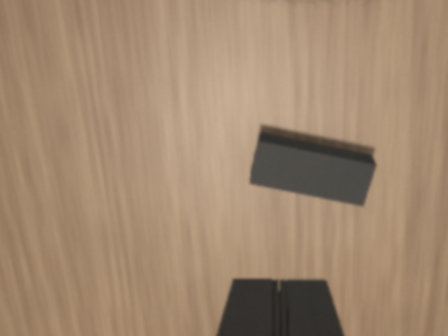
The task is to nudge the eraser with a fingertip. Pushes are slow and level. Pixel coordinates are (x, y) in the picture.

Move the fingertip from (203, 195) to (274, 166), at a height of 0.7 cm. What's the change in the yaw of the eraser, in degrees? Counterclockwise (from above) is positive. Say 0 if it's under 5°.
-14

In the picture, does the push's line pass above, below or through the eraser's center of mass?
Above it

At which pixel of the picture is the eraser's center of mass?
(311, 169)

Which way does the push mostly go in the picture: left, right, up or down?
right
